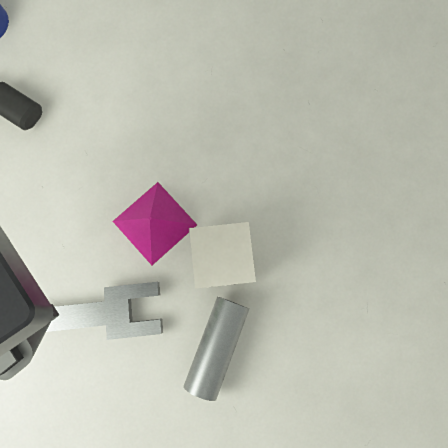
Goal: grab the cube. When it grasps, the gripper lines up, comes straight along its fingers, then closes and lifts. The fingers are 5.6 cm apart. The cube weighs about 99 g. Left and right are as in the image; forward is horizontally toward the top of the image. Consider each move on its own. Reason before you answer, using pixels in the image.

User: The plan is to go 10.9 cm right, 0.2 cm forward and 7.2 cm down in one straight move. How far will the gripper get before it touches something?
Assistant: Path of the gripper's tip: [27, 274] to [186, 275]
Height above the table: 6.9 cm to -0.2 cm
After 11.0 cm, a finger hits the pyramid at [143, 239].
Answer: About 11.0 cm

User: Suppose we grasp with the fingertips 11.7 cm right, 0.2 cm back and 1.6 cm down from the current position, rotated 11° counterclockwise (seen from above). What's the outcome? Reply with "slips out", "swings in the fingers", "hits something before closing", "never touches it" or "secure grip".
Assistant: Open fingertips: [163, 253] and [216, 302]
Their height above the table: 5.3 cm
Way in: clear.
Between the pads: nothing. They close 0.5 cm short of it.
Answer: never touches it

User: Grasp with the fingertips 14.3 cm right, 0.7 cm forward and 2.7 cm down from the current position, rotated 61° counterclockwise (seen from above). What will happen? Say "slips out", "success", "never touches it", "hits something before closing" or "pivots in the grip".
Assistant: Open fingertips: [189, 271] and [258, 261]
Their height above the table: 4.3 cm
Way in: clear.
The fingers overlap it by 0.6 cm from their tips.
Width at the pads: 4.7 cm
Once gripped, the pads press on it head-on.
Weight: about 99 g
Center of mass: [222, 257]
The pads can hold that.
Answer: success
